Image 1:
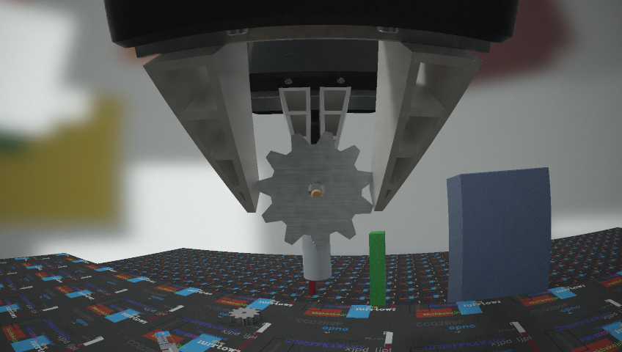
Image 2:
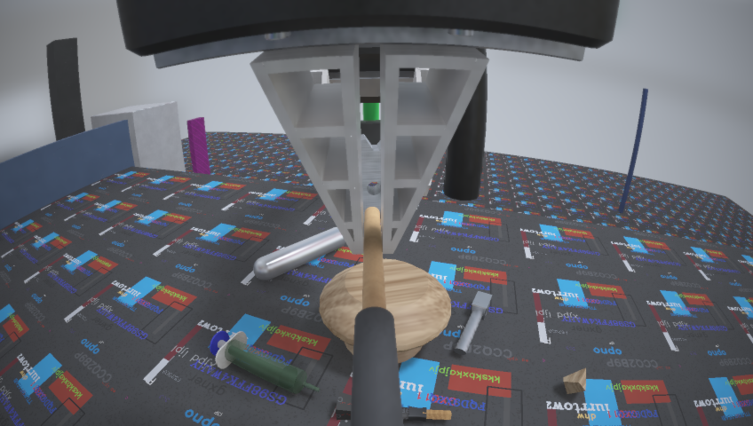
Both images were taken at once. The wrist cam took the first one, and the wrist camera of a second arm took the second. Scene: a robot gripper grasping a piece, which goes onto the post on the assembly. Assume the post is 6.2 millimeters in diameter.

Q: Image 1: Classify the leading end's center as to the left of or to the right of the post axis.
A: Left

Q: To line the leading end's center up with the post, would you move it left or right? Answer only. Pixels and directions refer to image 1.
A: Right

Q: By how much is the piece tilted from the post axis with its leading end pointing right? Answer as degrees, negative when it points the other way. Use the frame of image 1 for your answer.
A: -5

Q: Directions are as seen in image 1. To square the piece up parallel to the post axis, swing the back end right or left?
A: Left

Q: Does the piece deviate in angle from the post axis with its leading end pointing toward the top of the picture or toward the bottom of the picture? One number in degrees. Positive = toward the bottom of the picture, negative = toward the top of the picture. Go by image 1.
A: 0

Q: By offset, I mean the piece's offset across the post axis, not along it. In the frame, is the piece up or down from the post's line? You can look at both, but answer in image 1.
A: It's up from the line in the frame.
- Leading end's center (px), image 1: (314, 190)
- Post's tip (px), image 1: (316, 195)
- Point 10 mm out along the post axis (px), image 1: (316, 194)
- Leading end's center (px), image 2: (374, 188)
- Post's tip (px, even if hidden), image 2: (372, 212)
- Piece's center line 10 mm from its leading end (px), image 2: (372, 181)
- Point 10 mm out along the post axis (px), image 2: (372, 202)
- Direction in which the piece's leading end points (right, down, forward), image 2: [0.10, 0.42, -0.90]
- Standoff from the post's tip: 23.6 mm
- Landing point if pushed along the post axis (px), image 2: (374, 209)
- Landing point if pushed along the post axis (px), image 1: (314, 192)

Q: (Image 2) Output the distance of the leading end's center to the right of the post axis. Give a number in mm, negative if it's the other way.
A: 1.1

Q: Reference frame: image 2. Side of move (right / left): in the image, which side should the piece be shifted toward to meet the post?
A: Left
